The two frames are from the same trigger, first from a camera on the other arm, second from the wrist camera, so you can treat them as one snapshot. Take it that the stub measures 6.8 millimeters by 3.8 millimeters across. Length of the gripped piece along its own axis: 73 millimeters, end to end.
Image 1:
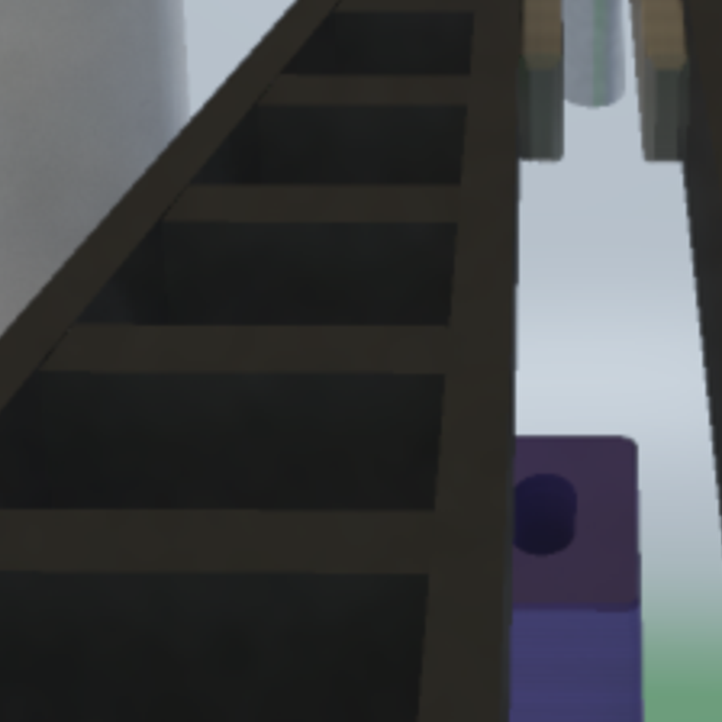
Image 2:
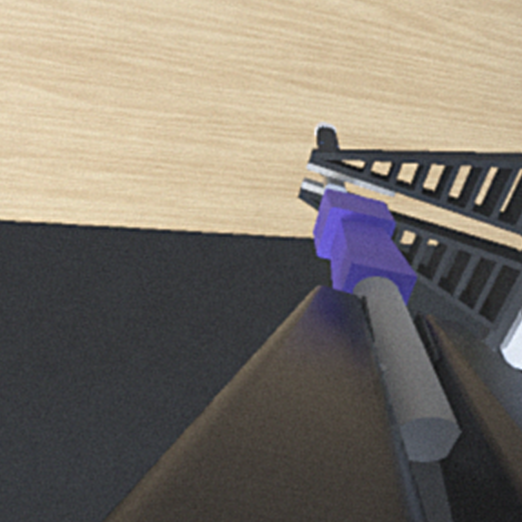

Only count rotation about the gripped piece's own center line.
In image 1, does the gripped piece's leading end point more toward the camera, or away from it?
Toward
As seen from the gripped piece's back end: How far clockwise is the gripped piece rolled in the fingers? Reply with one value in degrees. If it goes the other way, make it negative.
-2
